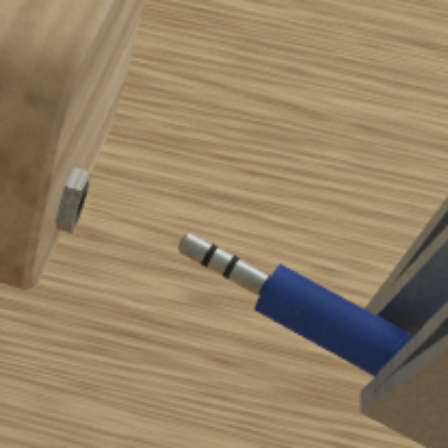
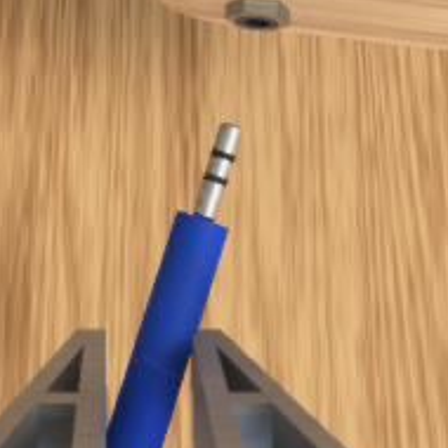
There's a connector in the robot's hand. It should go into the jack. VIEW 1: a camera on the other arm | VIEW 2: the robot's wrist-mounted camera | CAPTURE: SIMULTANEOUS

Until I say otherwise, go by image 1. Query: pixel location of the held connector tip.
(181, 240)
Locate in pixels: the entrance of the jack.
(81, 203)
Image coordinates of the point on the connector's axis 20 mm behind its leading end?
(304, 307)
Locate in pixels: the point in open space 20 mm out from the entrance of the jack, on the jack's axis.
(210, 243)
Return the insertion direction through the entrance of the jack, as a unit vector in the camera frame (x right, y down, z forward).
[-0.94, -0.30, 0.16]
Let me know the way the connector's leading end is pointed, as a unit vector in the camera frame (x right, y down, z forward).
[-0.84, -0.48, 0.25]
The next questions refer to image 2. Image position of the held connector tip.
(232, 125)
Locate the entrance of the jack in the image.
(256, 22)
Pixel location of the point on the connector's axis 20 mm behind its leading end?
(190, 261)
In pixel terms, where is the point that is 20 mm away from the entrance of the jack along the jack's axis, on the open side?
(245, 155)
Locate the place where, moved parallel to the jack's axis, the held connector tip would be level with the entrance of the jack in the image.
(242, 19)
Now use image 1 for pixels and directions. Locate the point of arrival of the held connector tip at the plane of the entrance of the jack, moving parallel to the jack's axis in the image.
(77, 208)
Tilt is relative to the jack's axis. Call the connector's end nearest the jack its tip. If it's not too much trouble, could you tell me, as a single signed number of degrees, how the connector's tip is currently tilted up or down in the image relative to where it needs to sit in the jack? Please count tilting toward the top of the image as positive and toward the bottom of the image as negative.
+11°
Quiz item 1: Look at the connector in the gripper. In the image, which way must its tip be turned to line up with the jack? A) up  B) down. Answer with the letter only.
B
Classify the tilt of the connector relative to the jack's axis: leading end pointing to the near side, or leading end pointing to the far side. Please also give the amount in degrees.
6° to the far side
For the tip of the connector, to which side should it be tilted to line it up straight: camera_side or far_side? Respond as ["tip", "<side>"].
["tip", "camera_side"]
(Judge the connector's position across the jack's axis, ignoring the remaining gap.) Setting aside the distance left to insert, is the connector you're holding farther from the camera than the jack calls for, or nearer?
Nearer
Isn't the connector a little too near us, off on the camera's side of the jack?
Yes
